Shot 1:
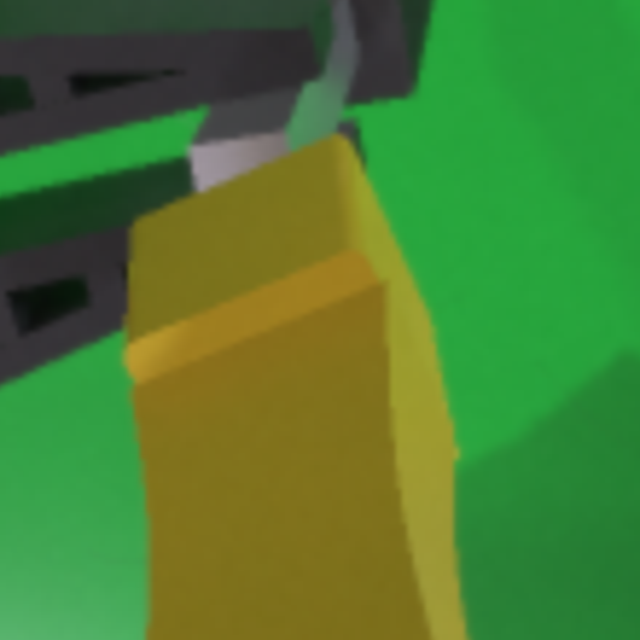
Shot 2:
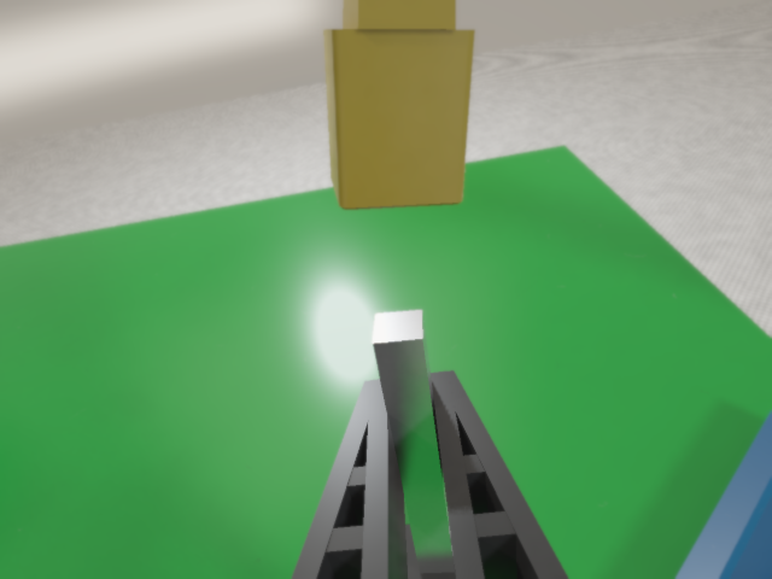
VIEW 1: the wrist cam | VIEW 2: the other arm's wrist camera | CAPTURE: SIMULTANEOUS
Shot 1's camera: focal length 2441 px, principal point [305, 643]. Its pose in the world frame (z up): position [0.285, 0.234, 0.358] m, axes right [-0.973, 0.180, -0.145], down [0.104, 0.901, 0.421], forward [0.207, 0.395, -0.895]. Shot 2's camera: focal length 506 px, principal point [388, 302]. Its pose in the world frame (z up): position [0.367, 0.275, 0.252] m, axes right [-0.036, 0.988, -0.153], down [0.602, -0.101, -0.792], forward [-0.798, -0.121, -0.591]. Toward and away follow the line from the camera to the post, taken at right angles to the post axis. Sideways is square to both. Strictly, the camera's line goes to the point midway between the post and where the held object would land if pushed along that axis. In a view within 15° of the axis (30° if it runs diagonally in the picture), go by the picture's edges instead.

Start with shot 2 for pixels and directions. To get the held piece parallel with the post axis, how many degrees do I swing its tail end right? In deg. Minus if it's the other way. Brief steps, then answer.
Leading end at [392, 190]
10 mm back along its center line: [392, 97]
If it were straight, that would be at [378, 99]
The difference has a component of 14.7 px right
At about 9.55 px/mm, that's 14.7 / 9.55 = 1.5 mm
Its tail end leans asin(1.5 / 10) = 9° that way, so its leading end points left
Answer: -9

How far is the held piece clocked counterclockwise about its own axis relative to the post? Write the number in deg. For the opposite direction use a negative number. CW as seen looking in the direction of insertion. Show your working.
Across its leading end, its midline runs from [334, 193] to [447, 188]
Matched to the post, that would run from [335, 189] to [449, 191]
So it's rolled about 13° counterclockwise
Answer: 13

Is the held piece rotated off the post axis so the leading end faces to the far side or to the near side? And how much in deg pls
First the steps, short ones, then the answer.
If it were straight, the held piece would be seen about 69° from end-on
It's seen about 74° from end-on
Its tail end leans 74 - 69 = 5° to the far side, so its leading end points to the near side
Answer: near side, 5 deg

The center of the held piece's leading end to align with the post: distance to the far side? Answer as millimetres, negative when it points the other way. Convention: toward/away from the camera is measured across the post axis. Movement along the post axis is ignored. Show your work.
Shot 2: leading end at [392, 190], post at [398, 325]
Shot 1: leading end at [282, 276], post at [246, 187]
Let g be the gap along the axis, d the offset away from shot 2's camera, and s the offset to the right in shot 2
s ≈ 1.8 mm
In shot 2 it looks 15.4 mm out along the axis: 0.81 g + 0.58 d - 0.01 s = 15.4
In shot 1 it looks 3.7 mm out along the axis: 0.27 g - 0.62 d + 0.74 s = 3.7
Solving: g = 16.6 mm, d = 3.4 mm
Answer: -3.4
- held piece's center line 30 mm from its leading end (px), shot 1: [302, 541]
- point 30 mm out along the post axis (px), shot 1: [183, 335]
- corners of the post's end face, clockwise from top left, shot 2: [375, 314], [422, 309], [422, 338], [372, 343]
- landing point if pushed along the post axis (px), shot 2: [409, 308]
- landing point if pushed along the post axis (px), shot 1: [307, 201]
